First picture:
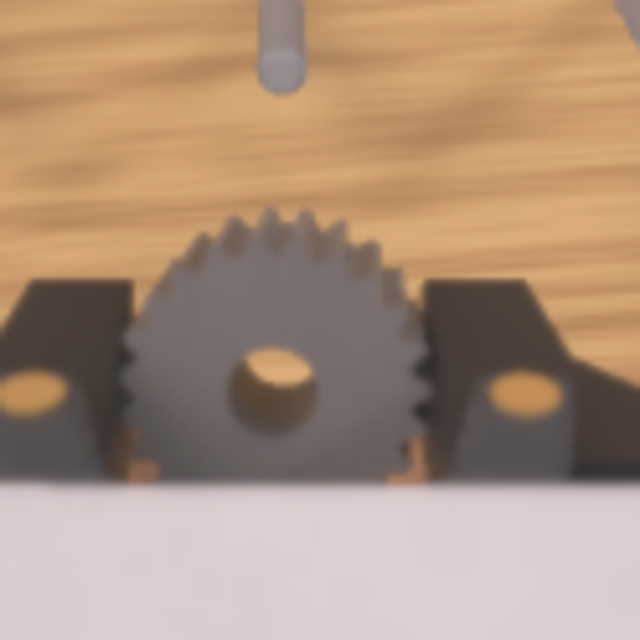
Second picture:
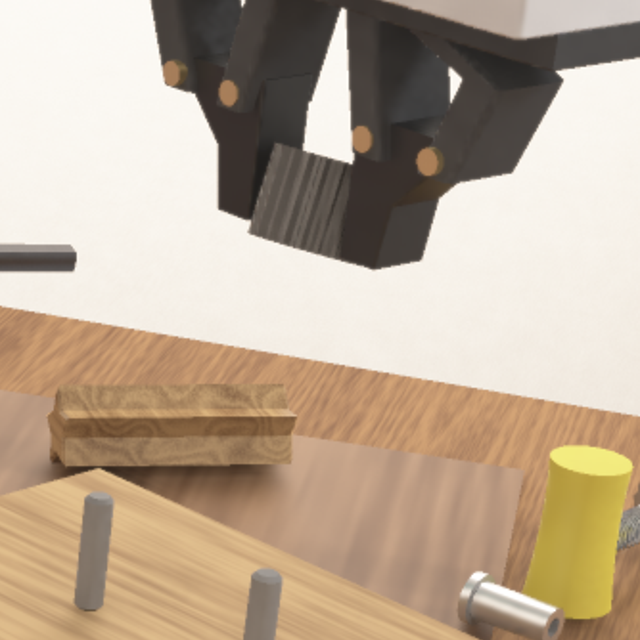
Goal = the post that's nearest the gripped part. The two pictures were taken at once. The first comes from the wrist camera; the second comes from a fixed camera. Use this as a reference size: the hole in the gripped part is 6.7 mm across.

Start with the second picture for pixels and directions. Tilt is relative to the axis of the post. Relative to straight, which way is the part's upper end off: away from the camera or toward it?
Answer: Its upper end is off away from the camera.

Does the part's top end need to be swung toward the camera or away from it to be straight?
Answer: The top end needs to be swung toward the camera.

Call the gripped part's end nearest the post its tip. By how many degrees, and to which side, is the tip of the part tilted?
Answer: 10° to the left

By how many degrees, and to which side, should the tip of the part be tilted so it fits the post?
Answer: 10° to the right
